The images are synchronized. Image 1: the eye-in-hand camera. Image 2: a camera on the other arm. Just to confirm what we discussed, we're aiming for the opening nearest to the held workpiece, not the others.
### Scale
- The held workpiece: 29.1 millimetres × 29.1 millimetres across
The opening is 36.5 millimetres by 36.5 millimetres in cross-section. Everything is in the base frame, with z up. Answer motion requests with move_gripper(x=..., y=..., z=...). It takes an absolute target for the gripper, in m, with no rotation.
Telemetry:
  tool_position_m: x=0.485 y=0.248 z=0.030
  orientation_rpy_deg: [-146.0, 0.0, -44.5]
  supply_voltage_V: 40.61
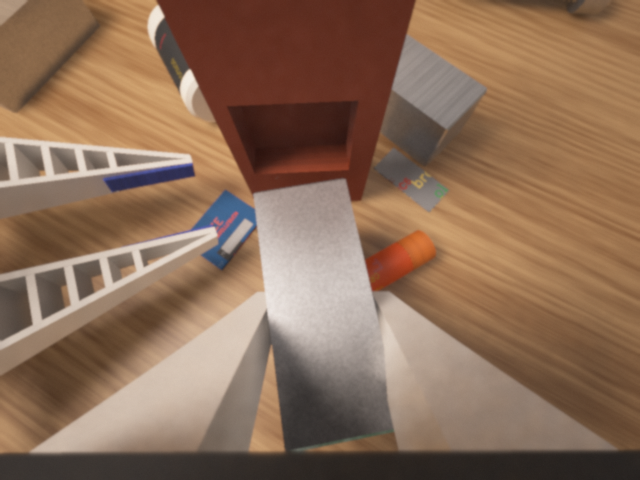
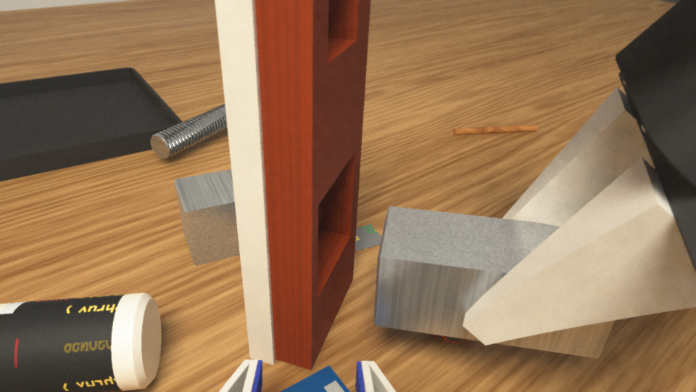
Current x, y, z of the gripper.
x=0.485 y=0.248 z=0.030
